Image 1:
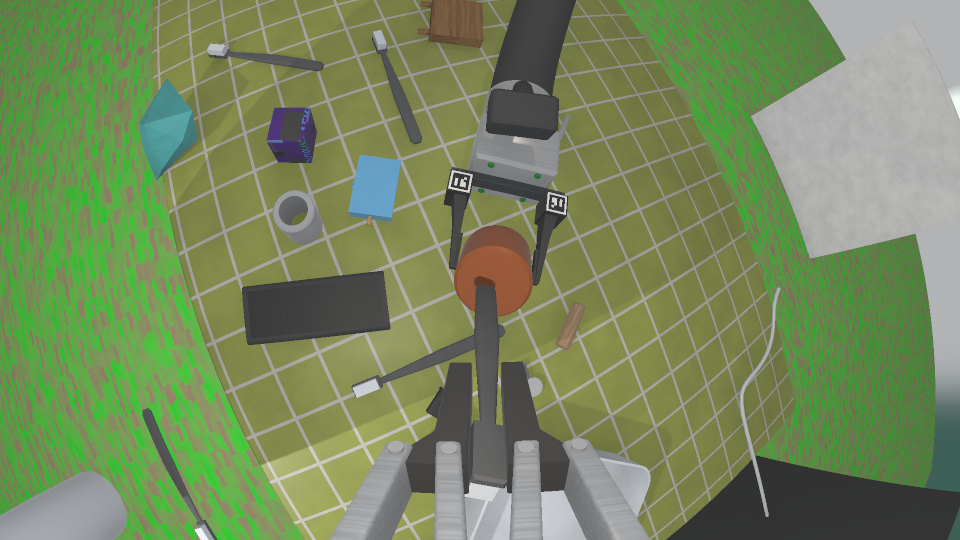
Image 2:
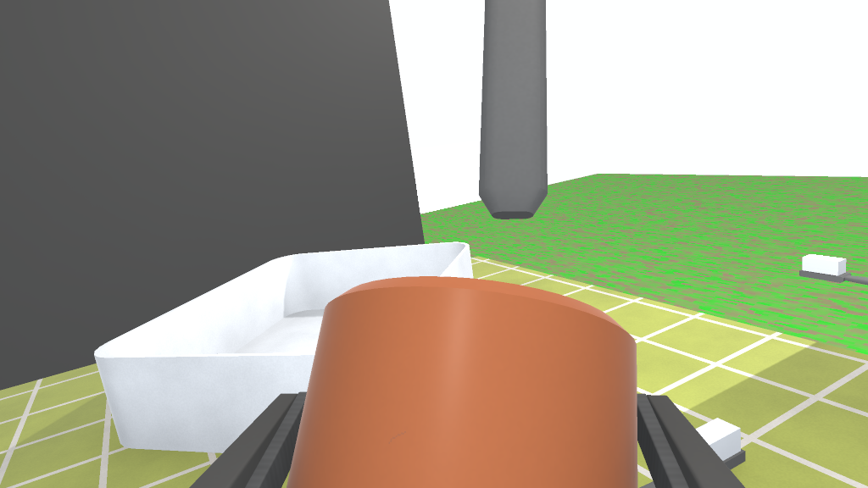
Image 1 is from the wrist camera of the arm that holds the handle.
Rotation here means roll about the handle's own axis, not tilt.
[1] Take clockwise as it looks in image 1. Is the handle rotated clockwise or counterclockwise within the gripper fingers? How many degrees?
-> clockwise, 17.7°
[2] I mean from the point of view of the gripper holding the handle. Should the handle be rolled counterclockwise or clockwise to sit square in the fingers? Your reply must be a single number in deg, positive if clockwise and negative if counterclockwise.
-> -17.7
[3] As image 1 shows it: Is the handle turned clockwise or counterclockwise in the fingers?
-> clockwise
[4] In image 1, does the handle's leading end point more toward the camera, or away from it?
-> away
